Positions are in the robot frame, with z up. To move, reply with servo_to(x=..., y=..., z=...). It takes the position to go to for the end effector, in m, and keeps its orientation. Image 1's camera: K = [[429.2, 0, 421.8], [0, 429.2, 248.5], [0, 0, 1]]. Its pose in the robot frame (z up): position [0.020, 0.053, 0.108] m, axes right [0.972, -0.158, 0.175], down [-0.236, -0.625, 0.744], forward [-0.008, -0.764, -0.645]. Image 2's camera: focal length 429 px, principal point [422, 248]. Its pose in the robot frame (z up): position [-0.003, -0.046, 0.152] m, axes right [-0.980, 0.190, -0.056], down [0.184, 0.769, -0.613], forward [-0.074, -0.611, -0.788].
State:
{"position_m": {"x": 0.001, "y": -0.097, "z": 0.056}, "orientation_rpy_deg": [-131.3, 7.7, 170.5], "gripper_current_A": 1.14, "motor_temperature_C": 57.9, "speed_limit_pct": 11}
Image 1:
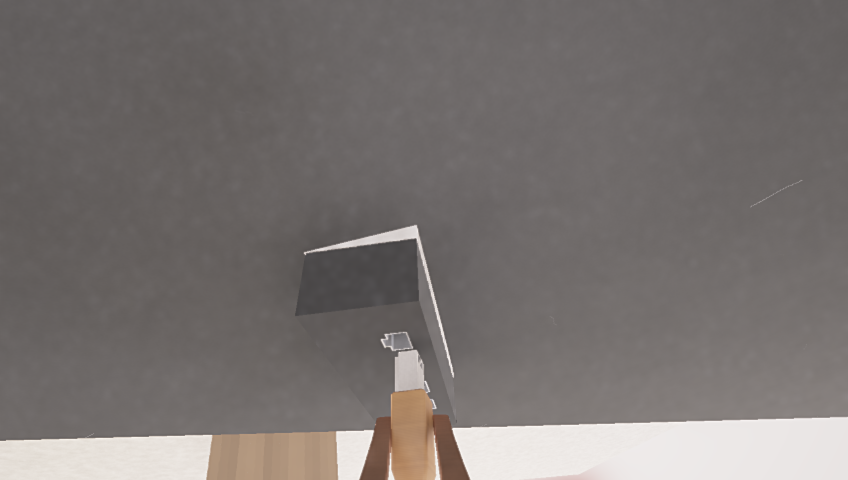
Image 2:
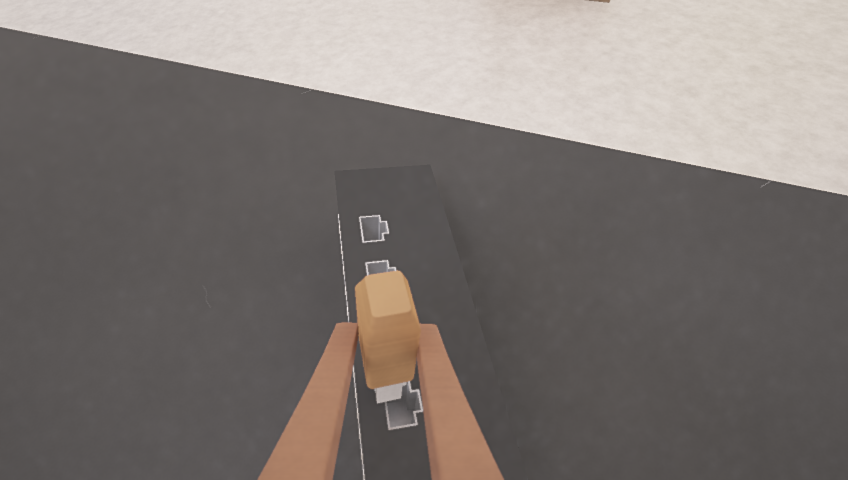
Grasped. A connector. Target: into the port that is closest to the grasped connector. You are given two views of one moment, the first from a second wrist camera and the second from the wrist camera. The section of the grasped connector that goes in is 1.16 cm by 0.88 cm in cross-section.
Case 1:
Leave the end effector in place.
servo_to(x=0.001, y=-0.097, z=0.056)
